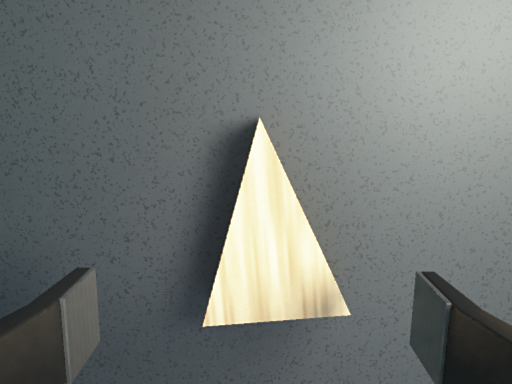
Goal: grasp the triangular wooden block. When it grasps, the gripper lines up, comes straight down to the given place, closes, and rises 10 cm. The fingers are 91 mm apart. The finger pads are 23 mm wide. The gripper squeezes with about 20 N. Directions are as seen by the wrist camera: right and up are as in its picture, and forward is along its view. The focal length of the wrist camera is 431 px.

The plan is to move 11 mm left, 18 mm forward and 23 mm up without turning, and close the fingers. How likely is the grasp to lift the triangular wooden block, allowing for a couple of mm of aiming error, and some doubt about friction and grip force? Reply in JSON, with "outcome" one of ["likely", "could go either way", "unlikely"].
{"outcome": "unlikely"}
